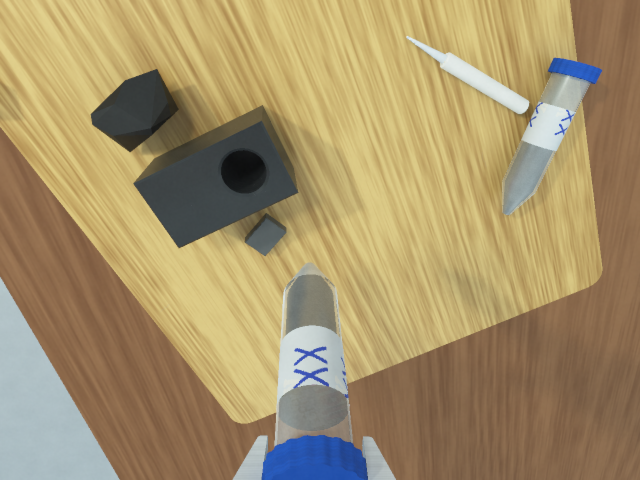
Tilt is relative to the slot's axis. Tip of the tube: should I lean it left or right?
Left.

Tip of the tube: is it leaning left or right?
Right.

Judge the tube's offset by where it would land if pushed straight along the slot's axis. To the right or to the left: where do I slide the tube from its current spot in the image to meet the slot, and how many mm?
To the left, 33.1 mm

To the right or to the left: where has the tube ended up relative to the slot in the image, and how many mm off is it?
To the right, 33.1 mm

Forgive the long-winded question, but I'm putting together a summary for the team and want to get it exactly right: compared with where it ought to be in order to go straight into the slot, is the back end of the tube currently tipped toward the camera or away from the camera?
Away

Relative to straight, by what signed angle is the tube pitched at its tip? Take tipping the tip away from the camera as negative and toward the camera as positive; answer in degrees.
+6°

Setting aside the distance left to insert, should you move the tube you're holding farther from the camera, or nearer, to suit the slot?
Nearer
